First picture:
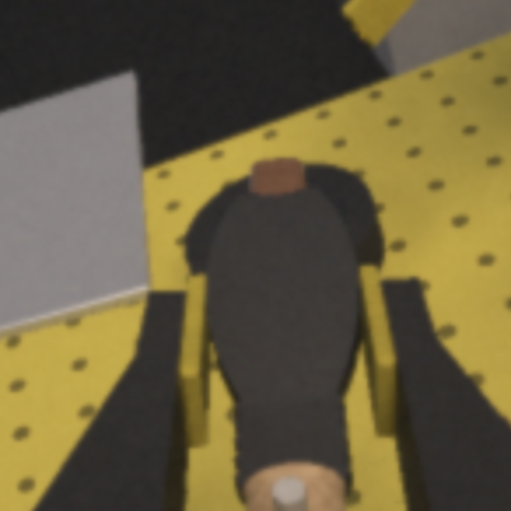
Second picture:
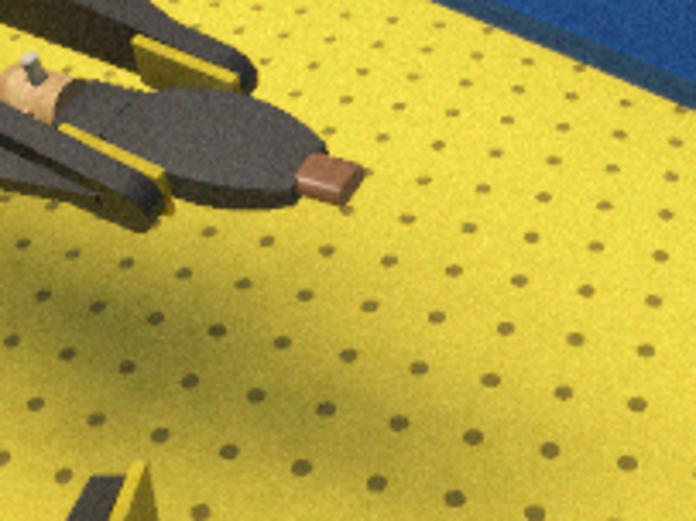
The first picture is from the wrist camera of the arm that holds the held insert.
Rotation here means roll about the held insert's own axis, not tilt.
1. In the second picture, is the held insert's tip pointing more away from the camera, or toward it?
toward

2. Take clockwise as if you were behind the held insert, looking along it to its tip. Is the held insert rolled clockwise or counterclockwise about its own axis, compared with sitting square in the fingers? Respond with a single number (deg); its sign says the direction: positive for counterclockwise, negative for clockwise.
3
